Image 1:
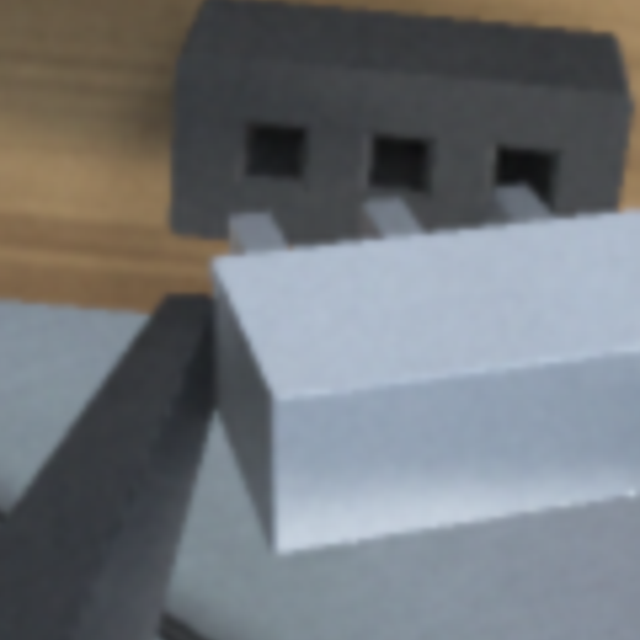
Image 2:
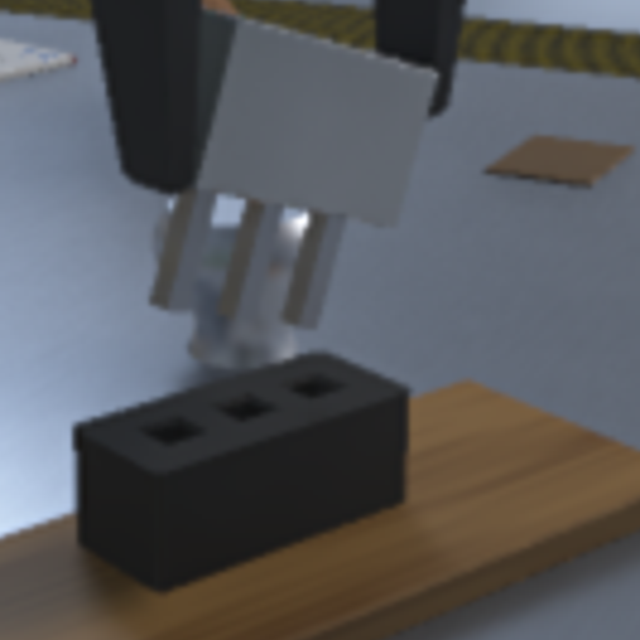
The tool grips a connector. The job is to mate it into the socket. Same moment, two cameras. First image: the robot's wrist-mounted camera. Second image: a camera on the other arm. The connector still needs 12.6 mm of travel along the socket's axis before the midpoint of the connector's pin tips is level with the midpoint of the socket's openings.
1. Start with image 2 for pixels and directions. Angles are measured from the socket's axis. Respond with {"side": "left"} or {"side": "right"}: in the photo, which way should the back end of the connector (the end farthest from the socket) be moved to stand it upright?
{"side": "left"}
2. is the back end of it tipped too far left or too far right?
right
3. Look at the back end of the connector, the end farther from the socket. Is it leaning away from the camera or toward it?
Away
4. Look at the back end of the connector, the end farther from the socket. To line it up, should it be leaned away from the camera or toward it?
Toward it
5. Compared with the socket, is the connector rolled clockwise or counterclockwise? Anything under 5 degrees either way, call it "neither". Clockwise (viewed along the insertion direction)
neither
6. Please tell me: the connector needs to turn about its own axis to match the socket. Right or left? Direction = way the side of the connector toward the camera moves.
left
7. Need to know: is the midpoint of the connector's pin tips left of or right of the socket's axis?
left
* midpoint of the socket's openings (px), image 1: (397, 166)
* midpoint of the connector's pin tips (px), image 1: (380, 218)
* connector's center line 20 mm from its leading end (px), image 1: (452, 328)
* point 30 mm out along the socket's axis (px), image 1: (382, 322)
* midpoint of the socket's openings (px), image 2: (244, 407)
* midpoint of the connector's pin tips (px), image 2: (235, 317)
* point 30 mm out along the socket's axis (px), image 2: (245, 186)
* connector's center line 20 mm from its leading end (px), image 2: (274, 165)
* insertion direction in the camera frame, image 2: [0.01, 0.91, 0.41]
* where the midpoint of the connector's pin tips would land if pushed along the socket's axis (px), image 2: (235, 407)
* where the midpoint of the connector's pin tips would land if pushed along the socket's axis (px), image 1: (386, 159)
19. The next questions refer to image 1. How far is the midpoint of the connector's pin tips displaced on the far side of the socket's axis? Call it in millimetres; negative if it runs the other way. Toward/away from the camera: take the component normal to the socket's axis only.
-1
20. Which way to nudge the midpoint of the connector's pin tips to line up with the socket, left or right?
right
